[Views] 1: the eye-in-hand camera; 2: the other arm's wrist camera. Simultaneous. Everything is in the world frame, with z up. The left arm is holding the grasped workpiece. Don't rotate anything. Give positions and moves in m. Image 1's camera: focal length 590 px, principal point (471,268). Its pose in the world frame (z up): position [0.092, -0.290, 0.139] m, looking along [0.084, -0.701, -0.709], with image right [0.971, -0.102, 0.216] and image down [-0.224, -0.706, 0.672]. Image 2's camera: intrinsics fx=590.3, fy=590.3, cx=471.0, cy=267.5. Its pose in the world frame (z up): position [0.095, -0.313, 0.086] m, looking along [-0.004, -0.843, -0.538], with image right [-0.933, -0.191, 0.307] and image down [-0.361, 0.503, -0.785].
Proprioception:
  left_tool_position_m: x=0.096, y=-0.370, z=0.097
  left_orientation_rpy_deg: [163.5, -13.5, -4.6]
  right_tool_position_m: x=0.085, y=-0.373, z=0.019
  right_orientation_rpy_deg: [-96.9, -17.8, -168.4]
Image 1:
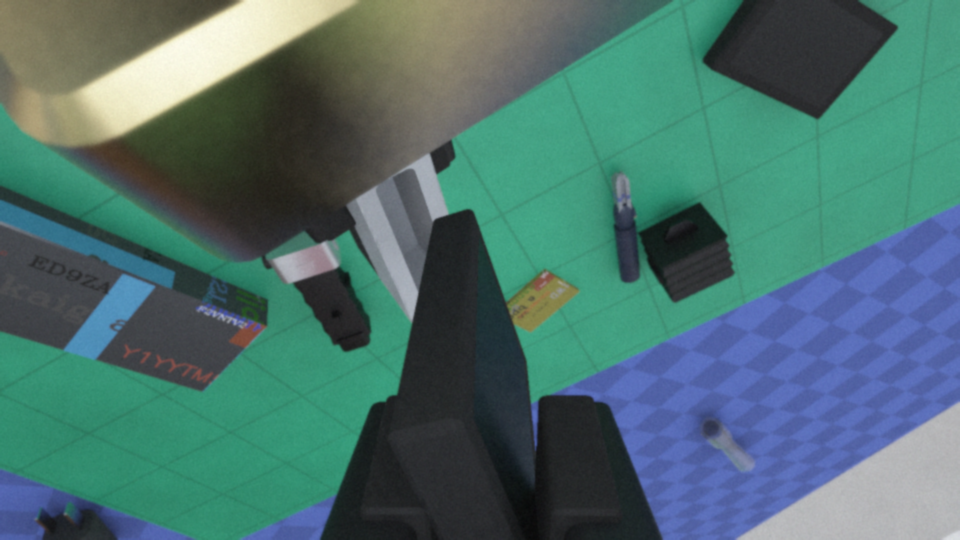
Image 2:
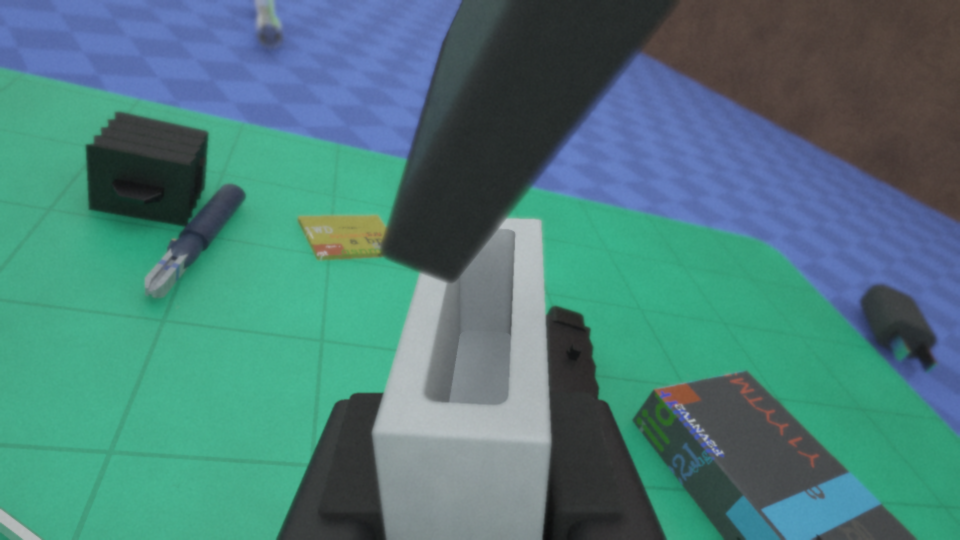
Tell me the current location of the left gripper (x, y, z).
x=0.096, y=-0.370, z=0.097

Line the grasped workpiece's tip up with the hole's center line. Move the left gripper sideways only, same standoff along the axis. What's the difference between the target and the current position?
x=-0.004, y=0.003, z=0.001
